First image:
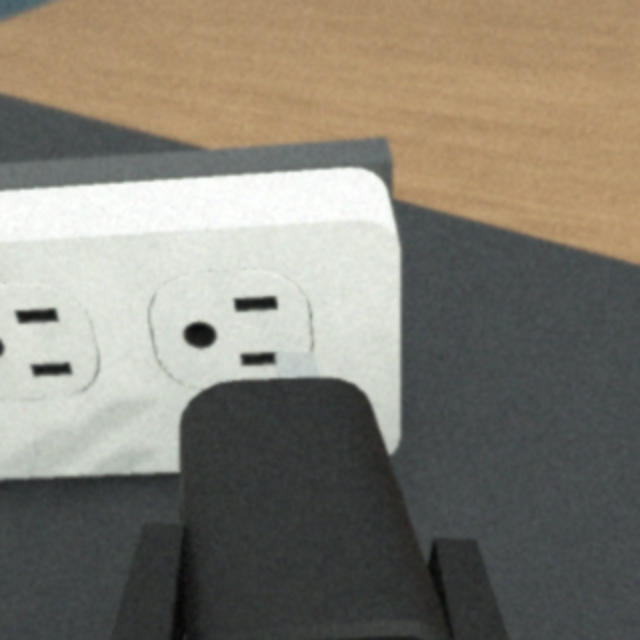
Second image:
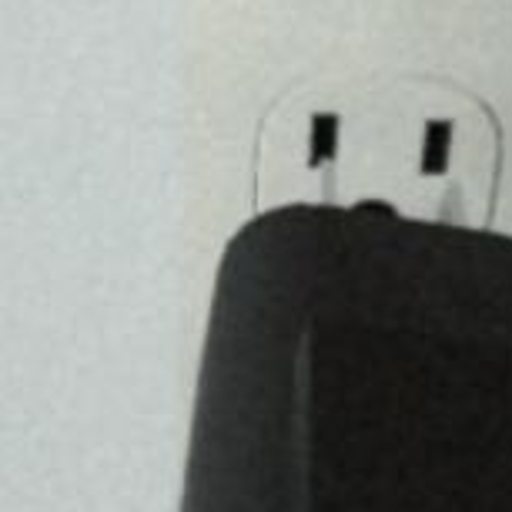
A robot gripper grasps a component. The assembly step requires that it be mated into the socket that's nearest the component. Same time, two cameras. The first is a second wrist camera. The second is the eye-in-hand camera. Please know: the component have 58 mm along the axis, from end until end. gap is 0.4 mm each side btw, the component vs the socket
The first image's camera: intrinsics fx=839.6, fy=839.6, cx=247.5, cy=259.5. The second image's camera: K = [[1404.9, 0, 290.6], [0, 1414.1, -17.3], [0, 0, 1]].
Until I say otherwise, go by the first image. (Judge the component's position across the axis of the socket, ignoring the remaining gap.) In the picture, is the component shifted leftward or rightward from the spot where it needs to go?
It's shifted rightward.
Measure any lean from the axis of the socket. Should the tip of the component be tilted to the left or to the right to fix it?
The tip should be tilted to the right.
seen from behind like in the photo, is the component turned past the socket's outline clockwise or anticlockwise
clockwise
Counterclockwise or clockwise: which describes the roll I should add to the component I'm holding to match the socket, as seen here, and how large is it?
Counterclockwise, 7°.
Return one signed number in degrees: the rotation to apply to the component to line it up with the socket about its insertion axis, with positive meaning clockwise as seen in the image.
-7
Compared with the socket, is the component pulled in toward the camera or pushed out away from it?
Pulled in
